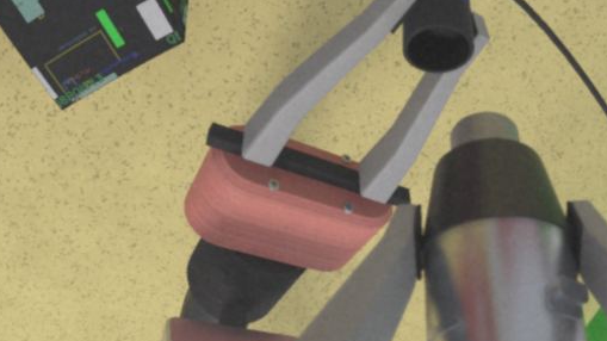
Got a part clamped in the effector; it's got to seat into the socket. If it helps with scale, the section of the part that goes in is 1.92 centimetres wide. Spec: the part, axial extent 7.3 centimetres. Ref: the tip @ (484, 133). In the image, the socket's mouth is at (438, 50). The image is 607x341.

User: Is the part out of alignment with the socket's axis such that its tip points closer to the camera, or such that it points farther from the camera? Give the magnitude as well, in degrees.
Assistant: Farther, 4°
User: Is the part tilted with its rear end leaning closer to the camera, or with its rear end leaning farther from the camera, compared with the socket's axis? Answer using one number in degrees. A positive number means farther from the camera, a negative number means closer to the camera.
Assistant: -4
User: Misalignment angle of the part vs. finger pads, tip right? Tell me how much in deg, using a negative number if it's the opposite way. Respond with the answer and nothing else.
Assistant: -2
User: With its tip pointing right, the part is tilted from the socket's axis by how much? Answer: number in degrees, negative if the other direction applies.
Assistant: -1
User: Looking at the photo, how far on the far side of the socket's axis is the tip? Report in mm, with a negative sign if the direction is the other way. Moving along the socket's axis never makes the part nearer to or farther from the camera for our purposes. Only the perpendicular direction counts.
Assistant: -0.7
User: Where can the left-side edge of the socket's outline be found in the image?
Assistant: (407, 52)
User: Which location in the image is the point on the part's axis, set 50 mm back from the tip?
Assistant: (502, 297)
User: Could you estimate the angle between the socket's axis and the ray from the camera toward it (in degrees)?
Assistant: 45°
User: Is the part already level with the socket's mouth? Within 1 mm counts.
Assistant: No
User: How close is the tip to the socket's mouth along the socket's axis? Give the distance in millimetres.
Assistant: 34.7 mm
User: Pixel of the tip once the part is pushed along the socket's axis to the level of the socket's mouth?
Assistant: (475, 46)
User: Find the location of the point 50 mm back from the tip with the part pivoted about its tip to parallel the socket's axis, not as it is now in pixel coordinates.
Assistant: (497, 303)
